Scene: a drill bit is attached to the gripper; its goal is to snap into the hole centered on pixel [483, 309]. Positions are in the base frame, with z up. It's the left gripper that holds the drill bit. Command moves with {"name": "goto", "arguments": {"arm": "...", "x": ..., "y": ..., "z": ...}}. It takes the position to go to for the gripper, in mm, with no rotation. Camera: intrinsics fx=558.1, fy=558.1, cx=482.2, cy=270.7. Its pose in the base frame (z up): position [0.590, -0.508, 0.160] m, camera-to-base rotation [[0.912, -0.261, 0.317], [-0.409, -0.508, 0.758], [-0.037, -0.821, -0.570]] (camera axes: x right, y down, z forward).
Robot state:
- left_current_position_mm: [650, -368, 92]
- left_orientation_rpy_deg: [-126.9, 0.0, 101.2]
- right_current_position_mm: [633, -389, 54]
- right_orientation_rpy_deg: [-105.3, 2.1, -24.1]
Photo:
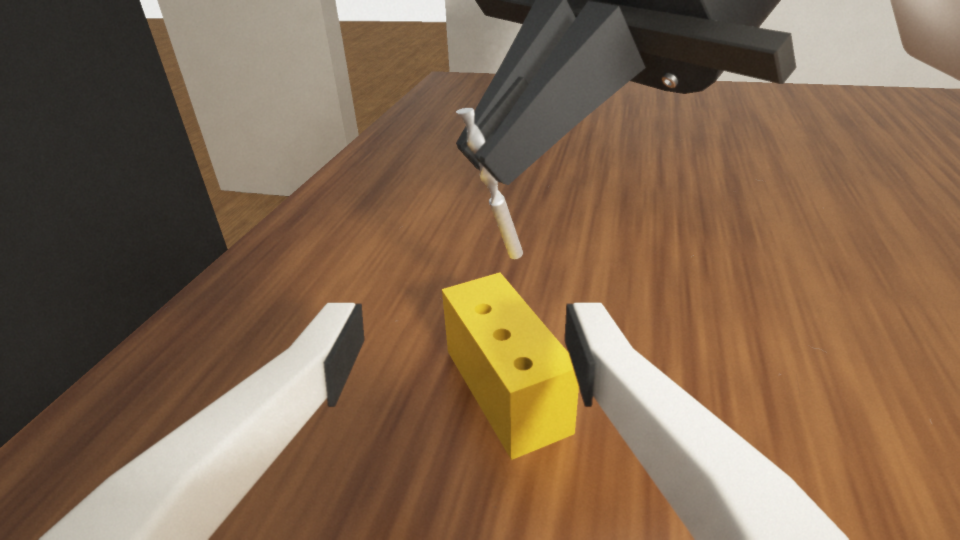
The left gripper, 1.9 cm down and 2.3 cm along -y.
{"name": "goto", "arguments": {"arm": "left", "x": 650, "y": -391, "z": 73}}
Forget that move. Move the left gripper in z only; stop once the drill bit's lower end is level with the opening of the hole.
{"name": "goto", "arguments": {"arm": "left", "x": 650, "y": -368, "z": 72}}
